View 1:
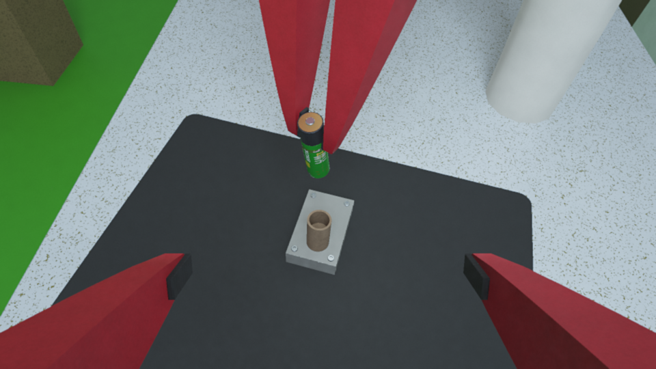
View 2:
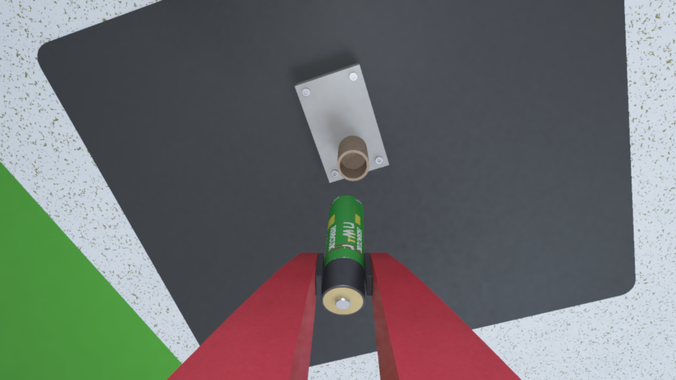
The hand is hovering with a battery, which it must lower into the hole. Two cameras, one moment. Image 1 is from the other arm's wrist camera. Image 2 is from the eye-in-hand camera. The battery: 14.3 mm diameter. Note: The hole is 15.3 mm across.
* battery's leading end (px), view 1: (318, 168)
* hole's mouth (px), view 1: (319, 219)
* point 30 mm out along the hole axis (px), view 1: (321, 196)
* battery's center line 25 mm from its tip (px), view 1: (314, 147)
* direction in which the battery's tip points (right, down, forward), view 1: [0.07, 0.47, 0.88]
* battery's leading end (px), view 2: (346, 208)
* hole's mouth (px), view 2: (353, 165)
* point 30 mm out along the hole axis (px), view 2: (353, 185)
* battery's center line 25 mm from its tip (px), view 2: (344, 248)
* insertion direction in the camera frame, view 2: [0.01, -0.37, 0.93]
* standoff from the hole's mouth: 57.3 mm
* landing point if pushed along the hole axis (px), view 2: (346, 165)
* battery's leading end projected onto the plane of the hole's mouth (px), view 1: (315, 217)

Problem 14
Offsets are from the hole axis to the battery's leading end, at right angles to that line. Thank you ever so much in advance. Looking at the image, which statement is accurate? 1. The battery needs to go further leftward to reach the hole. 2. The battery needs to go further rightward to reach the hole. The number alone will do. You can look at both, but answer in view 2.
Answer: 2

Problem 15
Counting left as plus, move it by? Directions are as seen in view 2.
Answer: -3.5 mm

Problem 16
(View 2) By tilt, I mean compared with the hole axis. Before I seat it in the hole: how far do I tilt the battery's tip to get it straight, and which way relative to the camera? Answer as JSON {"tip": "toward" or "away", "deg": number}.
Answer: {"tip": "away", "deg": 12}

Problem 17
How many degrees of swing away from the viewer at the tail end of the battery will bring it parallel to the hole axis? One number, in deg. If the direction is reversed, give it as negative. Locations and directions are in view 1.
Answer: 10

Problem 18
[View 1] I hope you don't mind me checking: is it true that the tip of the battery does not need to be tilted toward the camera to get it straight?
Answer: No
